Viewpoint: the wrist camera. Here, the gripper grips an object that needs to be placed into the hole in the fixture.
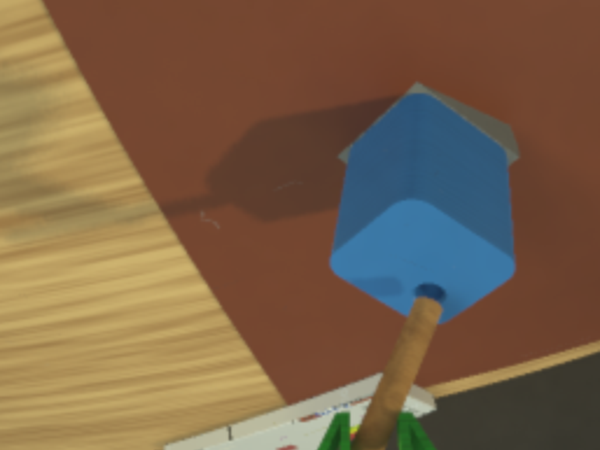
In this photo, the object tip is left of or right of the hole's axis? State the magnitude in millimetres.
0.0 mm

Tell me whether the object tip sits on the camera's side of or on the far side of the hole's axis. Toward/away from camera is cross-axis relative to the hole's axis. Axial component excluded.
Camera's side

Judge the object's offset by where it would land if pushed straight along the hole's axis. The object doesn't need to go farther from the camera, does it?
Yes, it does.

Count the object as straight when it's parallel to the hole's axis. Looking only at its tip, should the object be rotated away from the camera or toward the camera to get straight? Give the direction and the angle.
Away from the camera, 7°

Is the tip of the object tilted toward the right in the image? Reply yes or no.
yes

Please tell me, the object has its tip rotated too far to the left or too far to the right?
Too far to the right.

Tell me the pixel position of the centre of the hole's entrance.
[428, 295]

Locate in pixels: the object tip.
[428, 306]

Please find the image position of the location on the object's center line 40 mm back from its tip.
[369, 444]

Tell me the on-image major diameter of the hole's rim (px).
29 px

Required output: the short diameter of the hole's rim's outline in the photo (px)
19 px

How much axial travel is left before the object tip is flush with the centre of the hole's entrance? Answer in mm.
7.3 mm

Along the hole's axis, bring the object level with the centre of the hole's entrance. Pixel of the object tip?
[429, 284]
